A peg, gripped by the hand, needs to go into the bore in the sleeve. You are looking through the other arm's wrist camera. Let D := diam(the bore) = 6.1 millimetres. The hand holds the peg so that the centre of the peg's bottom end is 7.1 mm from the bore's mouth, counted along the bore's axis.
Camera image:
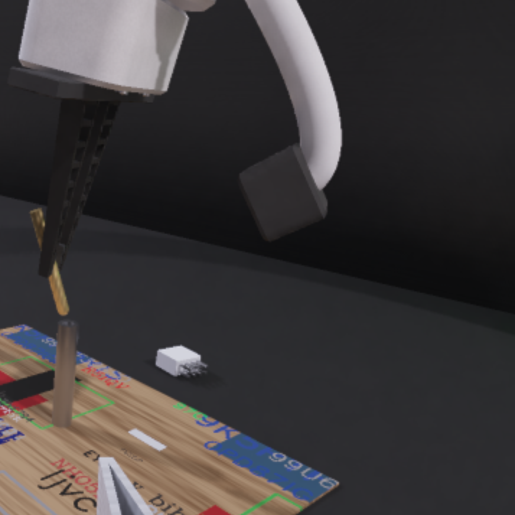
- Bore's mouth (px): (68, 323)
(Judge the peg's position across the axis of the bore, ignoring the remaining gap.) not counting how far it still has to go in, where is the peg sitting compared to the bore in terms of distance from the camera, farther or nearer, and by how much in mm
nearer, 6.8 mm
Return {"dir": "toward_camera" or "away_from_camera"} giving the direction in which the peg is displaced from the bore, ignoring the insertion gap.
{"dir": "toward_camera"}
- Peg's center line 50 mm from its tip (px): (38, 220)
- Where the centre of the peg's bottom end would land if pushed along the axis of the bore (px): (63, 327)
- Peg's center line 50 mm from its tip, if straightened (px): (71, 216)
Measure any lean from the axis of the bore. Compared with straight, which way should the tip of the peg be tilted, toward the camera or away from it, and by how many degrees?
Toward the camera, 3°
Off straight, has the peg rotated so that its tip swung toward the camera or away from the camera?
Away from the camera
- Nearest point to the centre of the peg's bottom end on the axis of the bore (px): (69, 310)
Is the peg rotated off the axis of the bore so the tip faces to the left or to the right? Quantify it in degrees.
Right, 18 deg
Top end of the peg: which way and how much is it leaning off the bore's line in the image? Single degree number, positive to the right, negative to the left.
-18°
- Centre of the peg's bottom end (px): (64, 314)
